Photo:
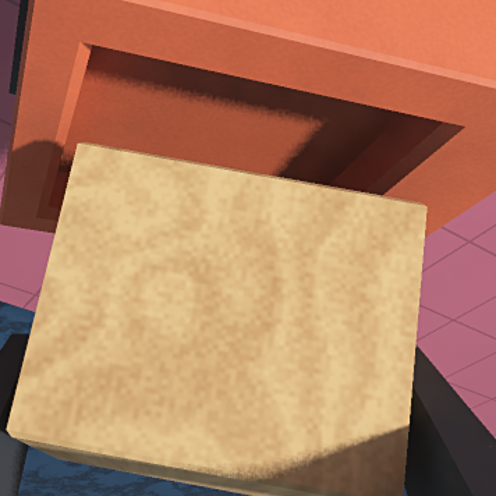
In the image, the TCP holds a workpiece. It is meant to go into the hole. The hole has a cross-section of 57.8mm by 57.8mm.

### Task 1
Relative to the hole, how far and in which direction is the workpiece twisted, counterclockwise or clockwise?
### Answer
It's twisted 13.4° counterclockwise.
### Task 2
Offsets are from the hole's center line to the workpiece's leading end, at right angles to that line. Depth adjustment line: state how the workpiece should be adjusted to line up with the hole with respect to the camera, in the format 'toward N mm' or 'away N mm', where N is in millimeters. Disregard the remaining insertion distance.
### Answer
toward 11.5 mm
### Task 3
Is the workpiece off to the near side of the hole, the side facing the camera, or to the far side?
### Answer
far
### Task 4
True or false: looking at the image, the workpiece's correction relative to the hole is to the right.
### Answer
False
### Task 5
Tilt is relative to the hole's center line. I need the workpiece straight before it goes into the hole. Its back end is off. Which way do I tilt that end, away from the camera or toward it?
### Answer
Toward the camera.
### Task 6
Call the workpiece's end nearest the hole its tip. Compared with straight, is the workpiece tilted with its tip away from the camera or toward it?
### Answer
It's tilted with its tip toward the camera.
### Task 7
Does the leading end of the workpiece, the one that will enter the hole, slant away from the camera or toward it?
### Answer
toward
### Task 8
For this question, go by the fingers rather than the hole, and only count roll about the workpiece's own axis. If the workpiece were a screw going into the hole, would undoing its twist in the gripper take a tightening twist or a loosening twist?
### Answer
It would take a loosening twist of 2.4 degrees.
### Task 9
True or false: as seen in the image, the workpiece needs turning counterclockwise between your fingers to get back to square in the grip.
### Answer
True
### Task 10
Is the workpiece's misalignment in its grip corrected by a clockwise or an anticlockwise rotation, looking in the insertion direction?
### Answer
Anticlockwise
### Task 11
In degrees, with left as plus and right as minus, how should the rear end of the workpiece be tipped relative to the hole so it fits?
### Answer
-7.4°
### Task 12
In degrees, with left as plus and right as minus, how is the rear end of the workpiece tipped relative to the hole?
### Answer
+7.4°
